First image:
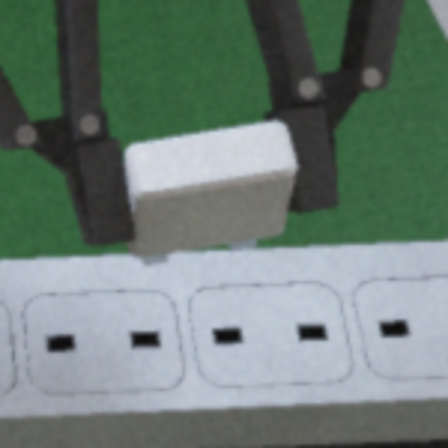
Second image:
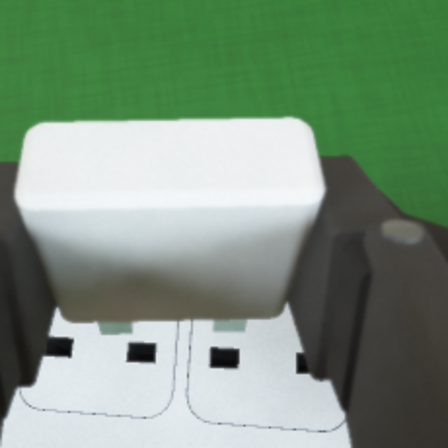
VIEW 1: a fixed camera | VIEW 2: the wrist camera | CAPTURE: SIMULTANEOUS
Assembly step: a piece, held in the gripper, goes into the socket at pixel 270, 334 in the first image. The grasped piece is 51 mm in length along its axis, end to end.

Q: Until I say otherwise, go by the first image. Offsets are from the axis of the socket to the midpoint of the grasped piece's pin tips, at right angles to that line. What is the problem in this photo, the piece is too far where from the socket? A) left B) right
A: A
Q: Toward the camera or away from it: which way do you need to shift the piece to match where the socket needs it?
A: Away
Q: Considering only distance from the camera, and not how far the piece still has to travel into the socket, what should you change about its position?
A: Move it farther from the camera
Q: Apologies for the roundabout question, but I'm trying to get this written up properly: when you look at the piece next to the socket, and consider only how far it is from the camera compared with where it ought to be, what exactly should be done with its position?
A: Move it farther from the camera
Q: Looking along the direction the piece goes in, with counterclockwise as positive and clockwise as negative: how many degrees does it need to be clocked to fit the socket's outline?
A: -6.2°
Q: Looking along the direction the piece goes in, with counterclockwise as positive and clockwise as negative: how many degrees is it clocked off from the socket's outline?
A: 6.2°
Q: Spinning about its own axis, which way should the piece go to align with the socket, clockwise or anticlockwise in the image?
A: It should go clockwise.
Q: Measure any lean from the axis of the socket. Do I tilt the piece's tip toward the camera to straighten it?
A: Yes.
